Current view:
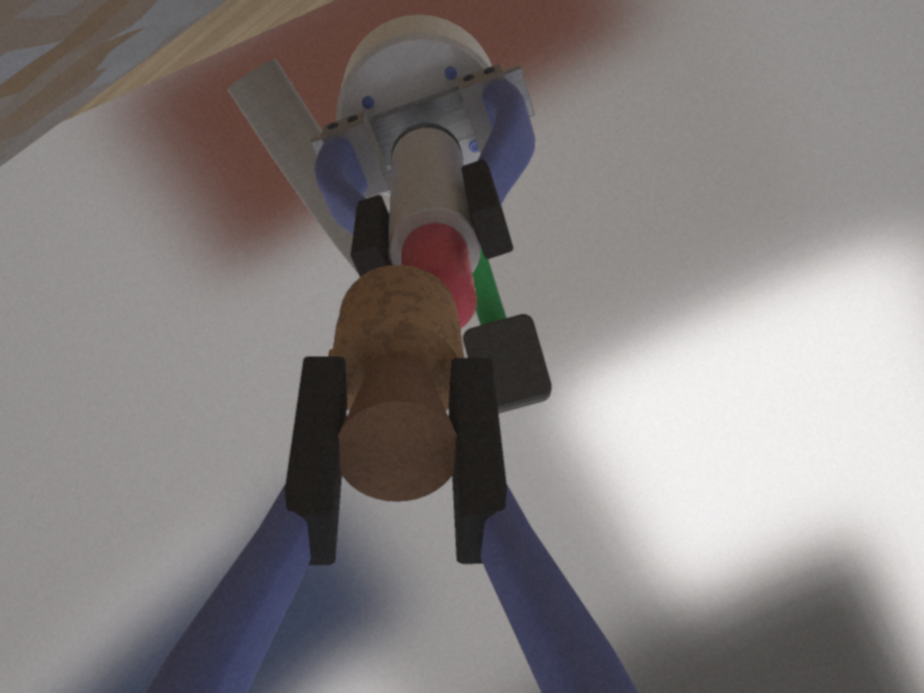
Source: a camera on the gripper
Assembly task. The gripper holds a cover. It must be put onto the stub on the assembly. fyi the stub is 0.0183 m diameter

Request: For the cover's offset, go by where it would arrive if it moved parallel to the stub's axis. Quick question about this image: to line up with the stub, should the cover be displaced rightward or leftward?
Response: It should be displaced rightward.

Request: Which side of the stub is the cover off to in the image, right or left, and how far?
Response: Left, 9.7 mm
